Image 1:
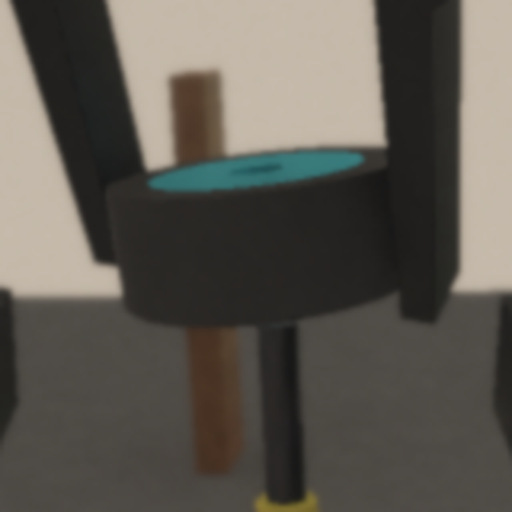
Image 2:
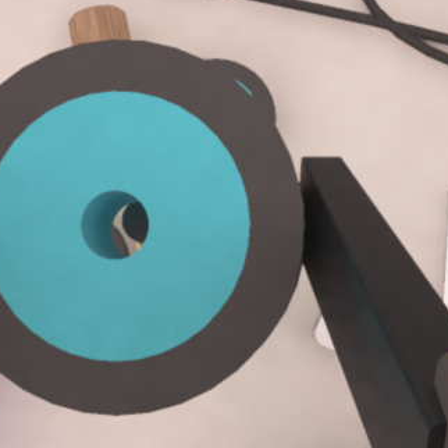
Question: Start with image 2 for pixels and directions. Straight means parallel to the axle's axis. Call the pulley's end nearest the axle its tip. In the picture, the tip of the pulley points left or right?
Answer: right

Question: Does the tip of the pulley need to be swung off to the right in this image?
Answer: No.

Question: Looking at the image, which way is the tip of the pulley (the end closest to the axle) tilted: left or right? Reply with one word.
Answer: right

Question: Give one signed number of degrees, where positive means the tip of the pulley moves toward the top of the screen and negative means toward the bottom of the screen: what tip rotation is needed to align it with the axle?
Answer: -2

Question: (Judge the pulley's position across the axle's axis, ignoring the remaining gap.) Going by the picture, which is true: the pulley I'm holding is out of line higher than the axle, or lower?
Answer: lower

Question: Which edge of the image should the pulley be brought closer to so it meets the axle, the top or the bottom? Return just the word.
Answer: top

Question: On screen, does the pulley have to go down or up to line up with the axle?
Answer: Up
